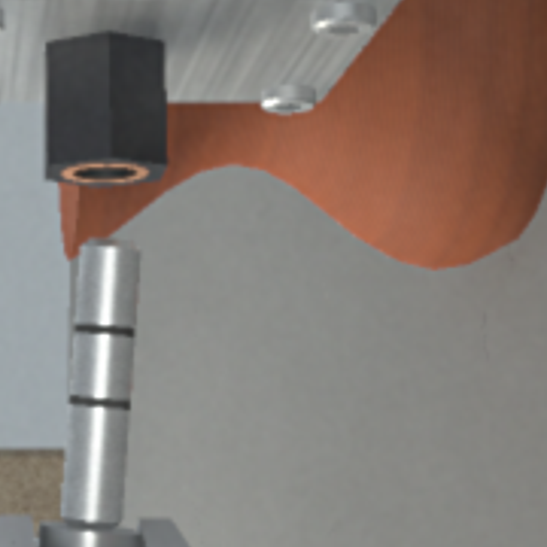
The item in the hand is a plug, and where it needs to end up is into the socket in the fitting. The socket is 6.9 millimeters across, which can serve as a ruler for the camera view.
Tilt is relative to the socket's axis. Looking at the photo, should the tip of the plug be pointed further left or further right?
It should be pointed further left.

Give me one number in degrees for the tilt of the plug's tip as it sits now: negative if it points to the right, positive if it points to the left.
-5°

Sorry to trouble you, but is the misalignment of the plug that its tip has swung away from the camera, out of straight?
No

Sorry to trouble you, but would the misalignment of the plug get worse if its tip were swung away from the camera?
No
